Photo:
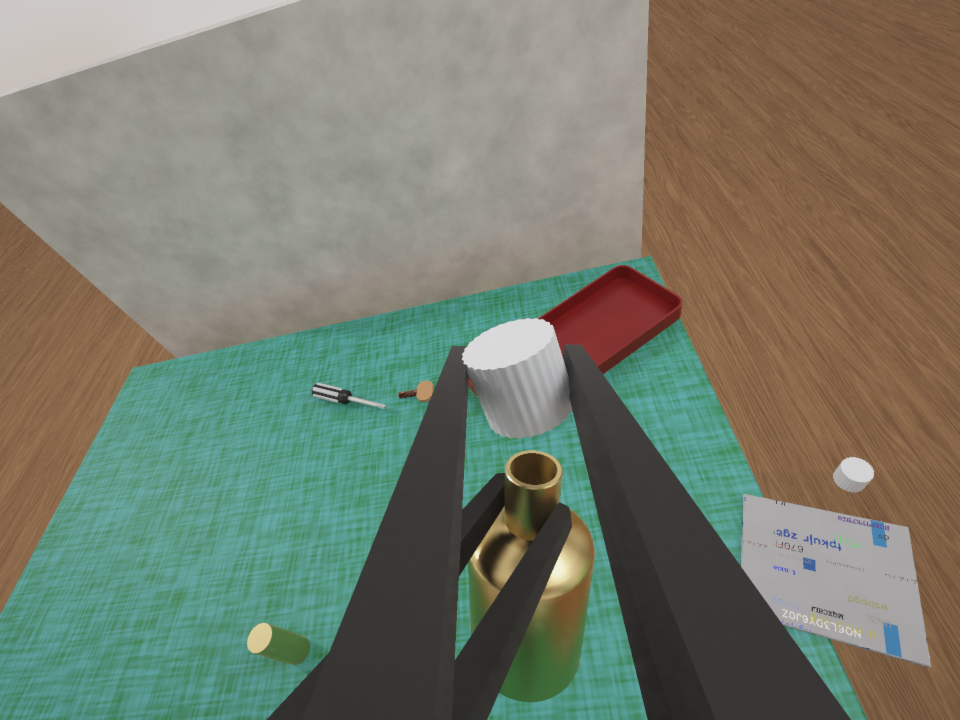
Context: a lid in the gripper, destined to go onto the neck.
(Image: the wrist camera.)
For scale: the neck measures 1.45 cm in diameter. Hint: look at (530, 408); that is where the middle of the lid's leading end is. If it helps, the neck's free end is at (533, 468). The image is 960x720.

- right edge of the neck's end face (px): (562, 470)
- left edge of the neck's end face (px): (504, 466)
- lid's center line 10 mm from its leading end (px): (518, 375)
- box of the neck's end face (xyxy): [504, 449, 562, 488]
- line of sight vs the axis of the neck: 49 deg
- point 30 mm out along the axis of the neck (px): (538, 364)
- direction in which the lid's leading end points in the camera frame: [0.33, 0.83, 0.45]
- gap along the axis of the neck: 15.3 mm
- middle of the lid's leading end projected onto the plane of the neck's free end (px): (529, 457)
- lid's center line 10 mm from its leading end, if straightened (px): (532, 373)
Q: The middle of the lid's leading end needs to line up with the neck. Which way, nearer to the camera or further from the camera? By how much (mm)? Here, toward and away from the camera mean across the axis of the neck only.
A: 4.0 mm nearer
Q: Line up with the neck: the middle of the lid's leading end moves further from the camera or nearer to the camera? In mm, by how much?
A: 4.0 mm nearer
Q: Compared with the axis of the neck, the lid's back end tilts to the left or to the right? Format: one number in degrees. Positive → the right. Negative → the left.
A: -18
